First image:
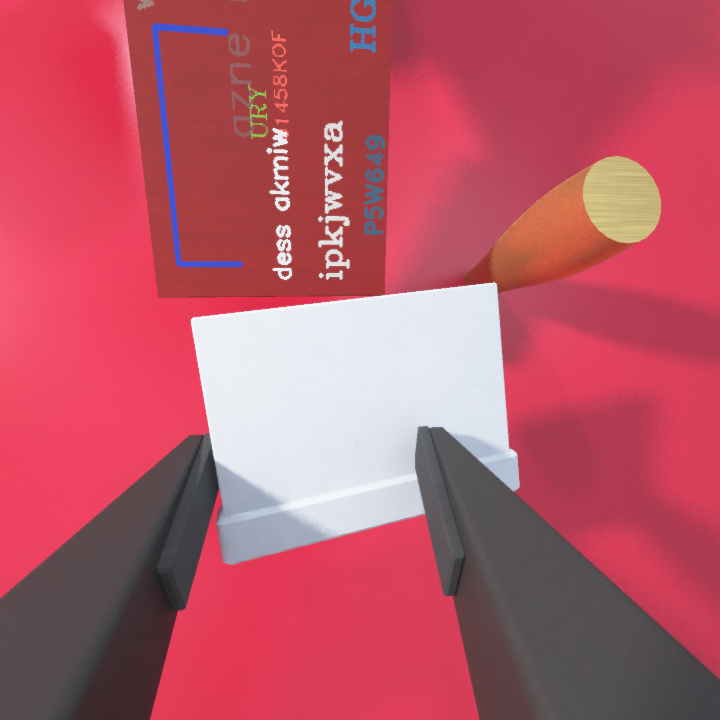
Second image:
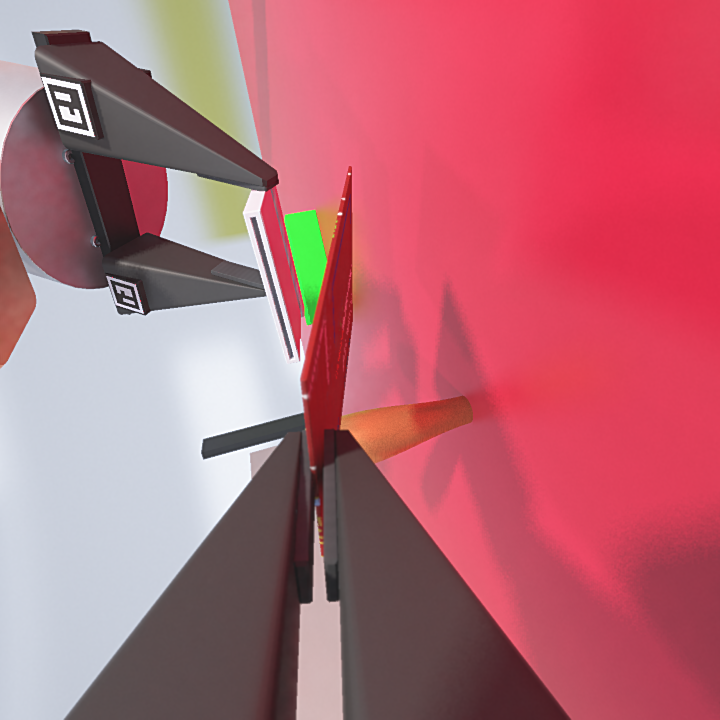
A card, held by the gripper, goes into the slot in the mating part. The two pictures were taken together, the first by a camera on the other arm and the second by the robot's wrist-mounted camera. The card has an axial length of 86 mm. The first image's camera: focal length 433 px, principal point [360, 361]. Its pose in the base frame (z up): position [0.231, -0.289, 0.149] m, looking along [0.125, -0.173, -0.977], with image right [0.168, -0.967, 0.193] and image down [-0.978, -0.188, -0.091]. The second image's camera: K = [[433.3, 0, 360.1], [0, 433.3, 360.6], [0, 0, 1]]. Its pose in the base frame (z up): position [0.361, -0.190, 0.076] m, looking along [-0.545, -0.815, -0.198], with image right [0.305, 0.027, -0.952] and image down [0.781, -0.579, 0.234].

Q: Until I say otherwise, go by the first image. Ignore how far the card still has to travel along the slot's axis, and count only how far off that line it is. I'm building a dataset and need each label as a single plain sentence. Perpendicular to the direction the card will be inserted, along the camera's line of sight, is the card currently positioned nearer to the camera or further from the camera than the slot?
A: It is positioned further from the camera.

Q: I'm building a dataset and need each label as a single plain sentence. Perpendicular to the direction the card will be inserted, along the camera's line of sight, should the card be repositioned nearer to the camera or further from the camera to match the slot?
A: It should be repositioned nearer to the camera.

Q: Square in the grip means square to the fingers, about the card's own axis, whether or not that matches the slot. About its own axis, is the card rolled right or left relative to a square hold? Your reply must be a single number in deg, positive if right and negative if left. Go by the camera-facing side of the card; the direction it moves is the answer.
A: 0.0

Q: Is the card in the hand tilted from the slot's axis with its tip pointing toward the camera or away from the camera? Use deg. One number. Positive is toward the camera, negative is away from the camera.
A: -9.0

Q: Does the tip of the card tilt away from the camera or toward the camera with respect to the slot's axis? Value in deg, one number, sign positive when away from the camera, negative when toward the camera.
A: 9.0

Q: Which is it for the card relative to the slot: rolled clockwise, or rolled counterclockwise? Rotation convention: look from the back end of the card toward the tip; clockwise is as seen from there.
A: clockwise
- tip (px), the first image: [275, 296]
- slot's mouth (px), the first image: [354, 299]
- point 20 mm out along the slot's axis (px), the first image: [341, 189]
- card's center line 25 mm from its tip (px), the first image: [271, 186]
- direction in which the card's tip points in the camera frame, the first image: [-0.01, 0.96, 0.27]
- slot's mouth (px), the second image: [274, 296]
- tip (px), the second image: [351, 253]
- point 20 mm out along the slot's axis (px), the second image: [271, 326]
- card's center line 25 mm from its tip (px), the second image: [344, 296]
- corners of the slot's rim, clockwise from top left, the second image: [251, 220], [256, 219], [294, 357], [289, 358]
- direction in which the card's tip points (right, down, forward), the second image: [0.06, -0.67, 0.74]
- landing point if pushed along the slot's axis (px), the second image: [350, 249]
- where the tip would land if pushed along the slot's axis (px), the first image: [277, 309]

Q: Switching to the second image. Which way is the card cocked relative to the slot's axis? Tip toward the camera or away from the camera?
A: toward

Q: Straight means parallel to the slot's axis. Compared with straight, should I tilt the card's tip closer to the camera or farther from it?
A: Farther from the camera.
